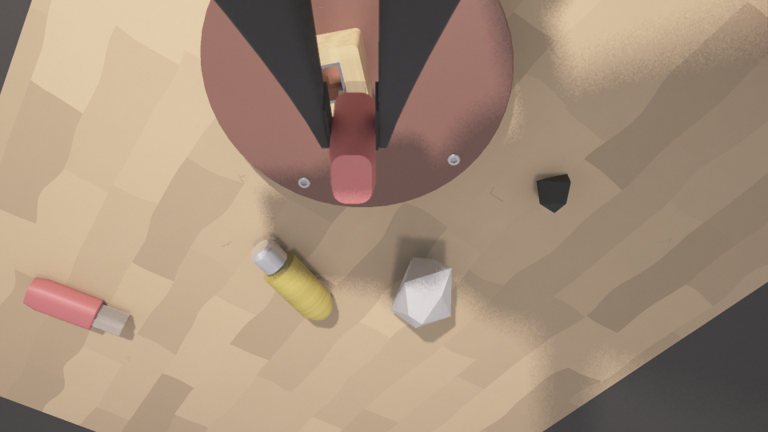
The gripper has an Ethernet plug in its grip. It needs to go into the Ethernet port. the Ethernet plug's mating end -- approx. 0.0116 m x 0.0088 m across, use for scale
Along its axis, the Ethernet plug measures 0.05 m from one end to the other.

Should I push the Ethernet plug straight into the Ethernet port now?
Not yet. Tilt the Ethernet plug's back end 2° left, pivoting on its tip. Roll it 11° counterclockwise, as seen from its back end. Move the Ethernet plug 9.0 mm left and 4.6 mm farther from the camera. Then push it straight in.
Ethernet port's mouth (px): (331, 84)
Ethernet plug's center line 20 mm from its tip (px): (354, 126)
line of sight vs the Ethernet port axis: 25°
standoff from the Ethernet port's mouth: 15.8 mm
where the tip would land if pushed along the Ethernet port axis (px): (359, 77)
